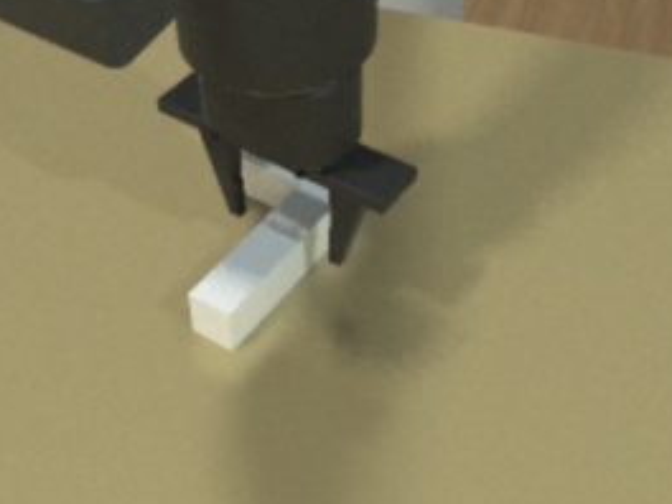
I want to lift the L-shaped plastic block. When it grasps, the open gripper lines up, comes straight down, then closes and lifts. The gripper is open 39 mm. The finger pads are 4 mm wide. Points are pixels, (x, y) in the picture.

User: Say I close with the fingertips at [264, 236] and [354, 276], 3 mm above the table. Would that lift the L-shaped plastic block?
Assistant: Yes
